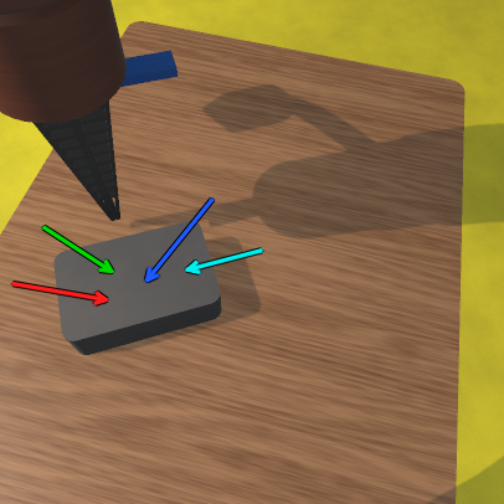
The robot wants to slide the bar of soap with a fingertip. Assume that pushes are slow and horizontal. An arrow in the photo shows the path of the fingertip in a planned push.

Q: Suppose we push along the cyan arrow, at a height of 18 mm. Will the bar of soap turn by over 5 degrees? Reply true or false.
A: false
